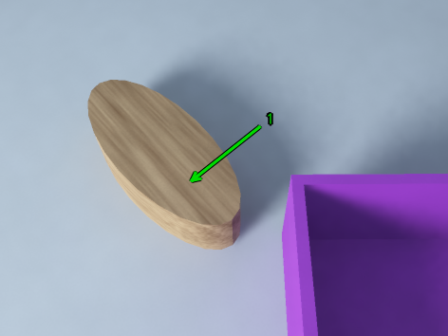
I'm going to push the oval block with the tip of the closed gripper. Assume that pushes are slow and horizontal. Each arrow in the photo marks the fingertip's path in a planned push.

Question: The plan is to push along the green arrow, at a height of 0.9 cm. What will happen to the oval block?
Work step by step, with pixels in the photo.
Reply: The push goes from [259, 127] to [192, 180].
In the photo, it goes mostly left.
The center of mass is at [162, 159]. Projected to the push's height, it's at [163, 163].
The push's line passes below the center of mass.
Pushing left, below the center of mass, turns it clockwise.
Answer: It slides, and turns clockwise by about 30° (seen from above).
